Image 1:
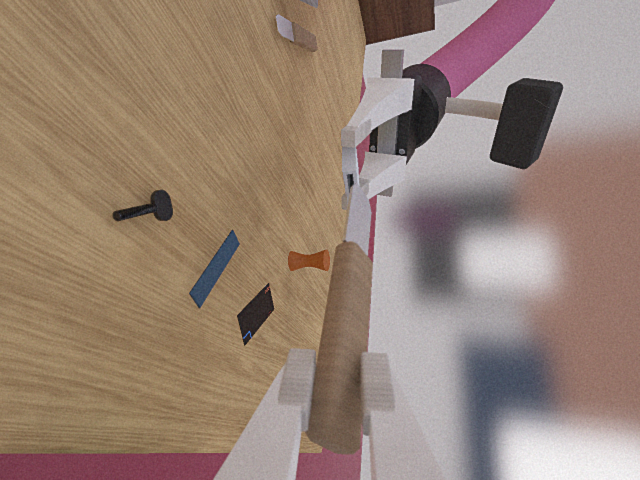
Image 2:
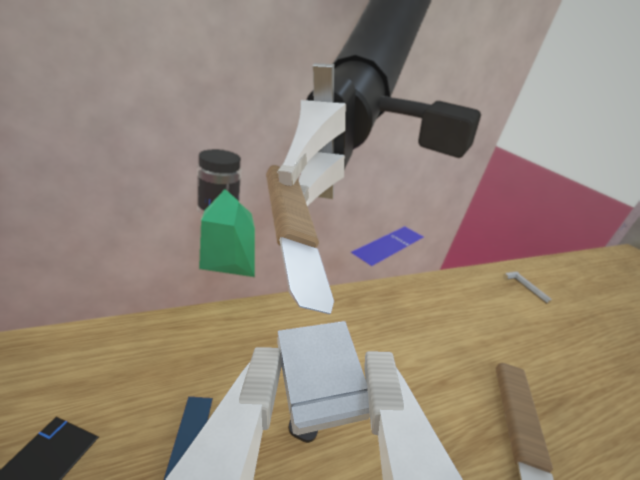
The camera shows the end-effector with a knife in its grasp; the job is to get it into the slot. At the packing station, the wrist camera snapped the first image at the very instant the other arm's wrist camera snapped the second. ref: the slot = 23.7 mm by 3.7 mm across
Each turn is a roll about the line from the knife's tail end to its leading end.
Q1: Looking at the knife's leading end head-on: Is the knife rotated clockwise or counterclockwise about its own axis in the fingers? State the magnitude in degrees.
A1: 32 degrees clockwise

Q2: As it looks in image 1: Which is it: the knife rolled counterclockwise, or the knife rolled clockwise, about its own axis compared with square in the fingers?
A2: Counterclockwise

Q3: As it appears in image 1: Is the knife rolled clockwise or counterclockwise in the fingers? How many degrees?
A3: 32 degrees counterclockwise
